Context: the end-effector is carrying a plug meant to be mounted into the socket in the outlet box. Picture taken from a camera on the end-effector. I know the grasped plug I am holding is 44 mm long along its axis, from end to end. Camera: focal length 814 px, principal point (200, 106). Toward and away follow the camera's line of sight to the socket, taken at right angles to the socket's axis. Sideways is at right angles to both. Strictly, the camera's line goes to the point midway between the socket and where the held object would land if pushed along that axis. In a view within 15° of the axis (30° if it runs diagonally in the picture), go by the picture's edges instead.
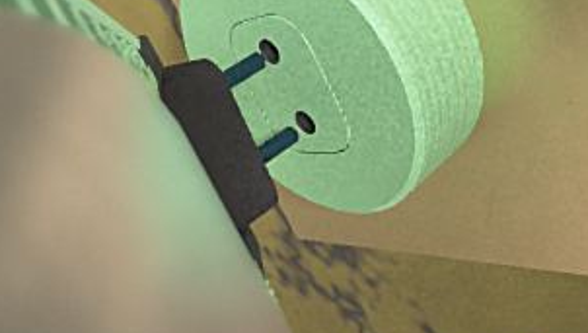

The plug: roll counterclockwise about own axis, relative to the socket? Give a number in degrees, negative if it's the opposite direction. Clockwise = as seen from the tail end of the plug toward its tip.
0.0
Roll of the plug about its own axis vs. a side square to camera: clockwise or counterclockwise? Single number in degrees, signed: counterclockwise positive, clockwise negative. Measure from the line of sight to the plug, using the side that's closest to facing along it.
-15.4
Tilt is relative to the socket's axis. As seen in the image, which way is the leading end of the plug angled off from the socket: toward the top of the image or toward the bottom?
bottom
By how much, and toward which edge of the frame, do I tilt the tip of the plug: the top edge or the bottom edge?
3.0° toward the top edge
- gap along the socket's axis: 4 mm
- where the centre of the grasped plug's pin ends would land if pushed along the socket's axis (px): (288, 88)
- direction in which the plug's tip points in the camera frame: [0.75, -0.46, 0.49]
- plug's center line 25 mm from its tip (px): (195, 149)
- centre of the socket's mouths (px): (287, 87)
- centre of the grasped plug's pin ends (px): (277, 96)
